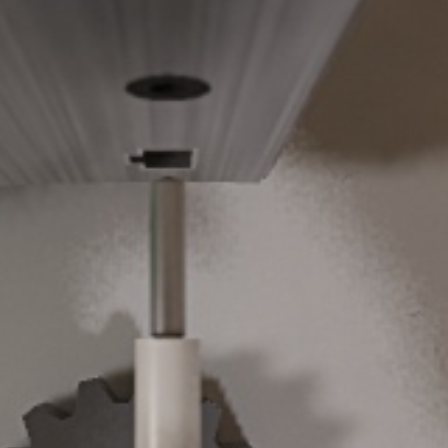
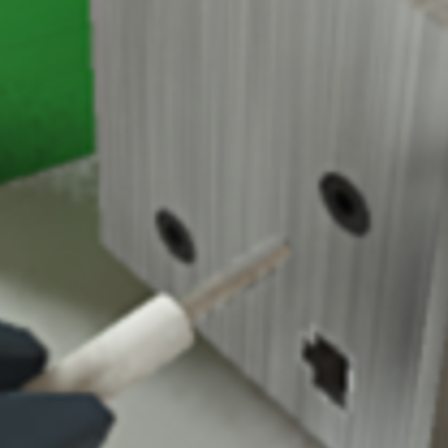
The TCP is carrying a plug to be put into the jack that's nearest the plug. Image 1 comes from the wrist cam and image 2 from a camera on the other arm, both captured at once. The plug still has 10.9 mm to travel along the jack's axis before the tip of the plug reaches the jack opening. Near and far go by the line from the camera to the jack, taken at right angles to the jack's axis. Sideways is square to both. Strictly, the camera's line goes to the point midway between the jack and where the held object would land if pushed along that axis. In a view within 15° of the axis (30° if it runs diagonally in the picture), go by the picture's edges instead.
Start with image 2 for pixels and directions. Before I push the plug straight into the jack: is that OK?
Yes. It's lined up and straight, so slide it straight in.
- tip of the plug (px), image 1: [168, 179]
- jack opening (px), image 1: [168, 88]
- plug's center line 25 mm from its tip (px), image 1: [168, 402]
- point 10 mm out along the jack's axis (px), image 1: [168, 172]
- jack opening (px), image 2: [345, 204]
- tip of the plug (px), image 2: [284, 245]
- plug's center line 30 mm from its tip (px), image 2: [95, 374]
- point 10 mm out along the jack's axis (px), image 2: [289, 242]
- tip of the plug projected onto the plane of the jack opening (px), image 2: [345, 203]
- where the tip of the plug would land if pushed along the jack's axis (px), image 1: [168, 88]
